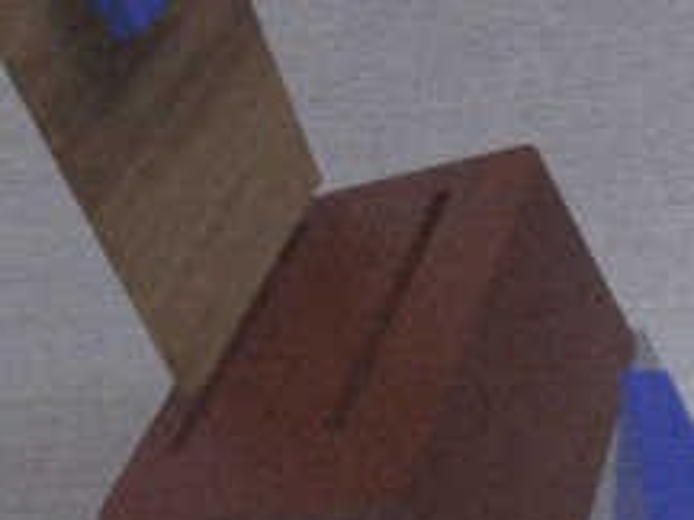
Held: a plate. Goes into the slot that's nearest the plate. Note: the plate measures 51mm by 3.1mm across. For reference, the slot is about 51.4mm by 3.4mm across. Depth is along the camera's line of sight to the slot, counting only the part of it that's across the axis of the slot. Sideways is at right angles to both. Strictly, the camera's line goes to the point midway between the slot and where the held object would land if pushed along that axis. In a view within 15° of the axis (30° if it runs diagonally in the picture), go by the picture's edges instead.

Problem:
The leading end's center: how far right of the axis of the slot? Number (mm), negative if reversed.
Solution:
6.0

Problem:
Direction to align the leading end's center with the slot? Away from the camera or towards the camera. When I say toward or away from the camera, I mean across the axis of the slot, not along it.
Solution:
towards

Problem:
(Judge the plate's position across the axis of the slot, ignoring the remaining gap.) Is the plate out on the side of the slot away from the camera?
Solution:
Yes

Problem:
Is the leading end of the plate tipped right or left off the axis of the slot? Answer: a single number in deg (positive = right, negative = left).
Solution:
-8

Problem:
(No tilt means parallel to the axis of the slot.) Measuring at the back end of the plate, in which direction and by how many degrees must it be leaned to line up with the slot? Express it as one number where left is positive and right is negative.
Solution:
+8°

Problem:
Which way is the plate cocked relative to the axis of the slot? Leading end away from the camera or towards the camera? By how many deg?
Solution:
away, 8 deg

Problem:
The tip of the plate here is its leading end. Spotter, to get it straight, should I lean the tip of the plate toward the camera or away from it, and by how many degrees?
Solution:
Toward the camera, 8°
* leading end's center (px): [257, 279]
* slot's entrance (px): [244, 328]
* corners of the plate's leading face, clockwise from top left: [307, 182], [323, 181], [198, 394], [180, 394]
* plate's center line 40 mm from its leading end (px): [157, 61]
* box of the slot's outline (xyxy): [165, 221, 312, 453]
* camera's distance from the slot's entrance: 21.0 cm
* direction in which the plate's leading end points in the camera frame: [0.28, 0.74, 0.61]
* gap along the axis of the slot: 2.3 mm
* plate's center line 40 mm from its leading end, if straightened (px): [111, 71]
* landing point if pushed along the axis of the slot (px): [264, 290]
